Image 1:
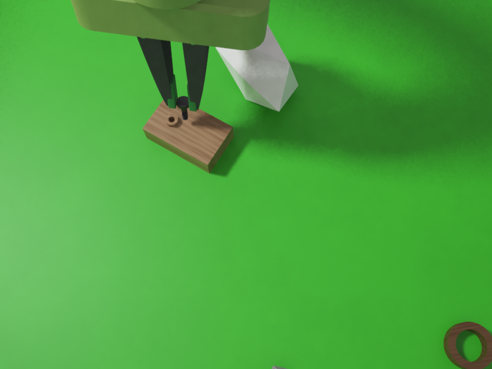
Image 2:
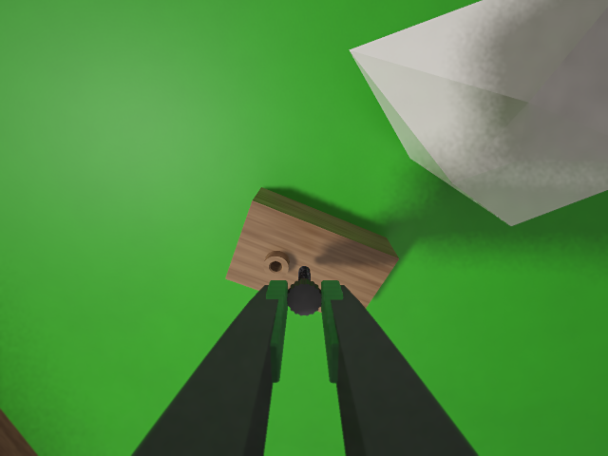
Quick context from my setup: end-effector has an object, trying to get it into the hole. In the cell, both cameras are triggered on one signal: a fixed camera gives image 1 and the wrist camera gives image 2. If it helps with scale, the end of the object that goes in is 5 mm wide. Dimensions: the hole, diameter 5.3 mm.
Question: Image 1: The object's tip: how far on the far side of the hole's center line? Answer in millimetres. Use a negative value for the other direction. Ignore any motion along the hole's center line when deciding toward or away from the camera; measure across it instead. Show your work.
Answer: Image 1: tip at [185, 117], hole at [171, 119]
Image 2: tip at [304, 271], hole at [275, 267]
Let g be the gap along the axis, d the offset away from image 1's camera, and s the offset to the right in image 1
s ≈ 11.7 mm
In image 1 it looks -2.5 mm out along the axis: 0.46 g + 0.89 d - 0.02 s = -2.5
In image 2 it looks -1.0 mm out along the axis: 0.56 g - 0.64 d - 0.53 s = -1.0
Solving: g = 4.0 mm, d = -4.6 mm
Answer: -4.6

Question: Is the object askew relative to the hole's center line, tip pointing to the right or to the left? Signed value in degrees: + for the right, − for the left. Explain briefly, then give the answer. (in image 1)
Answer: Tip at [185, 117]
20 mm back along its center line: [183, 104]
If it were straight, that would be at [182, 107]
The difference has a component of 2.3 px to the right
At about 1.19 px/mm, that's 2.3 / 1.19 = 1.9 mm
Its back end leans asin(1.9 / 20) = 5° that way, so its tip points to the left
Answer: -5

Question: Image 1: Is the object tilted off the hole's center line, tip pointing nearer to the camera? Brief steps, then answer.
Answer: Tip at [185, 117]
20 mm back along its center line: [183, 104]
If it were straight, that would be at [182, 107]
The difference has a component of 3.0 px further from the camera
At about 1.05 px/mm, that's 3.0 / 1.05 = 2.9 mm
Its back end leans asin(2.9 / 20) = 8° that way, so its tip points nearer to the camera
Answer: yes

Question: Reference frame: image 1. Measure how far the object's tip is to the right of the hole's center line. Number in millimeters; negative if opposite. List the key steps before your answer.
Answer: Tip at [185, 117], hole at [171, 119]
Gap along the axis ≈ 4.1 mm
Pushed straight in, it lands at [185, 119]
Its miss has a component of 13.3 px to the right
Scale that way ≈ 1.13 px/mm
Offset = 13.3 / 1.13 = 11.8 mm
Answer: 11.8
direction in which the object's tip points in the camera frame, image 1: [-0.03, 0.48, 0.88]
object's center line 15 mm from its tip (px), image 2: [304, 287]
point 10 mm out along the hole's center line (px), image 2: [272, 280]
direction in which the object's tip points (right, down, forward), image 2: [0.02, -0.25, 0.97]
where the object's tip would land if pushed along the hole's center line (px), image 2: [304, 265]
